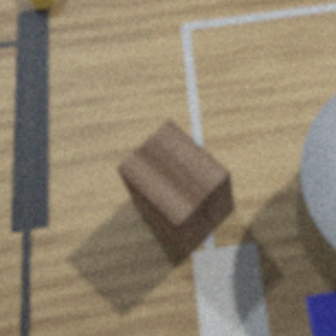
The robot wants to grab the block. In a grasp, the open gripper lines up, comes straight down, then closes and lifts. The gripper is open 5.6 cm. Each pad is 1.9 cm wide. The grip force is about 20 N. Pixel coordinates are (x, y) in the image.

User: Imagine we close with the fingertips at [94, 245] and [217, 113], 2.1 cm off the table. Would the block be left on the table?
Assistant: No
